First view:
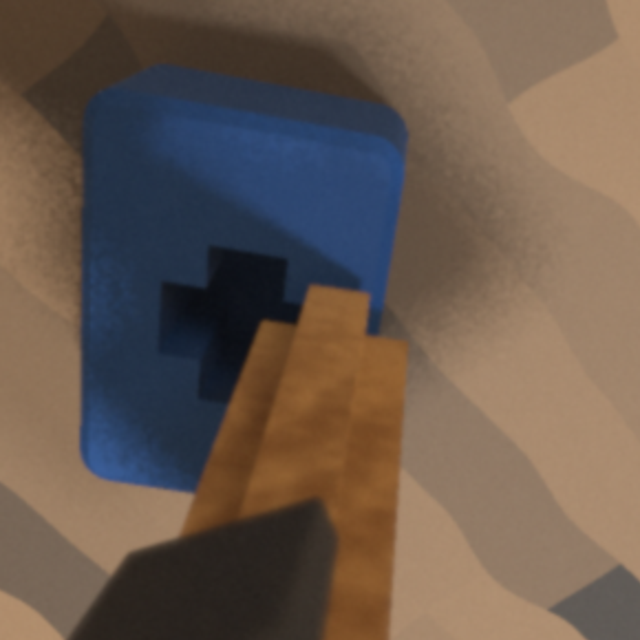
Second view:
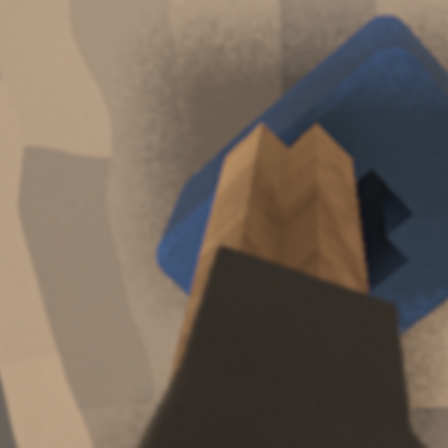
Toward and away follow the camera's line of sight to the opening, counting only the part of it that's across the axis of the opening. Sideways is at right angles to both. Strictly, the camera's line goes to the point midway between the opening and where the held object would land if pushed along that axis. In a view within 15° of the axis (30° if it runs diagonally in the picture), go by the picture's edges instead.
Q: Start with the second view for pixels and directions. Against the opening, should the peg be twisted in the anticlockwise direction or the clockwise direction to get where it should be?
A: clockwise
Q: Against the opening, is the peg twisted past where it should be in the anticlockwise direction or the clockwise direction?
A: anticlockwise
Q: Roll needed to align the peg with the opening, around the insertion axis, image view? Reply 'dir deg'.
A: cw 2
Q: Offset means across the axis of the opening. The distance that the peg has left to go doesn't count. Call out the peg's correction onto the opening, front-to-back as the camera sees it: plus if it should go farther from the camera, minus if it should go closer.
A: +9 mm
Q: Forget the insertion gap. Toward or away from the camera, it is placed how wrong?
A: Too much toward the camera
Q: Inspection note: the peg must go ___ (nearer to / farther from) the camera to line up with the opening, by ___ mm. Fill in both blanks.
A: Farther from, 9 mm
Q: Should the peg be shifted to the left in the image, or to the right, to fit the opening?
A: It should be shifted to the right.
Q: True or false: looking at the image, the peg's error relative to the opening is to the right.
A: False
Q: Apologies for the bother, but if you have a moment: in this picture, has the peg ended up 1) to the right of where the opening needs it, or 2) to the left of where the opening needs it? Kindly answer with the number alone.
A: 2
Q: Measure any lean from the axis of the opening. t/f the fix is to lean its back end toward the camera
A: false
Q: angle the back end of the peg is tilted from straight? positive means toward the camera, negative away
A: +2°
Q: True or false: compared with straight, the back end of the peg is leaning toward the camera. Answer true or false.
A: true
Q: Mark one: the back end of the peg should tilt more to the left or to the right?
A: left
